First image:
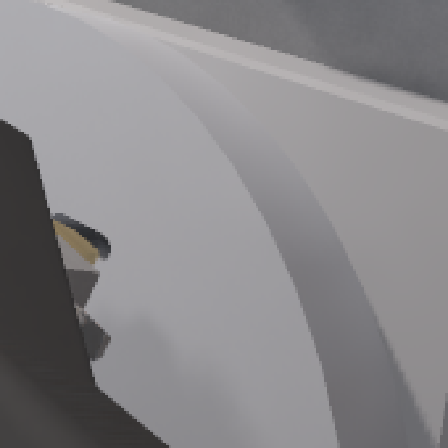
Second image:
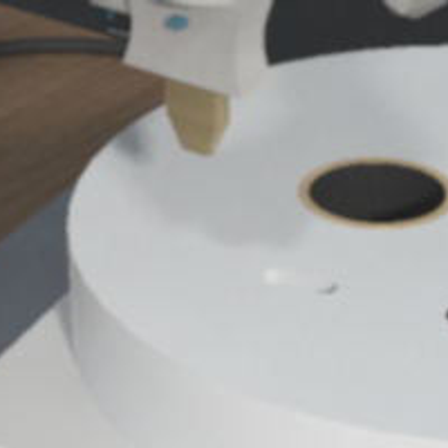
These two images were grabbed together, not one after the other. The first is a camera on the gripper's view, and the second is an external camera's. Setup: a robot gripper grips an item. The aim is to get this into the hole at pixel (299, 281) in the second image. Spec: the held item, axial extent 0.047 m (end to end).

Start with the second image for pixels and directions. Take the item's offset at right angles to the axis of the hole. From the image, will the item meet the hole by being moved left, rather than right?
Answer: No

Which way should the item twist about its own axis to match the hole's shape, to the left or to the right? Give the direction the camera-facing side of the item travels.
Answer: Right

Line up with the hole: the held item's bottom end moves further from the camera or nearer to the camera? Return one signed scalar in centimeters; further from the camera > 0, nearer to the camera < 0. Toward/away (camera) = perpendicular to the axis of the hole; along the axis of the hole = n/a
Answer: -0.12
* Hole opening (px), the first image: [79, 237]
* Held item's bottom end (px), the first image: [84, 245]
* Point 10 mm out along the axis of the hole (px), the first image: [27, 236]
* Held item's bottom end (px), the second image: [197, 151]
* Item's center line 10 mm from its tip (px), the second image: [196, 64]
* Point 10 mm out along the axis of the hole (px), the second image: [303, 201]
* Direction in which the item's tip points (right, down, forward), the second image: [0.06, 0.79, 0.62]
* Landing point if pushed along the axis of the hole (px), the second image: [196, 275]
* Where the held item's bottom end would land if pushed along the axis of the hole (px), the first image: [164, 245]

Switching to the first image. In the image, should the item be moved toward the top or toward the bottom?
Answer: Top
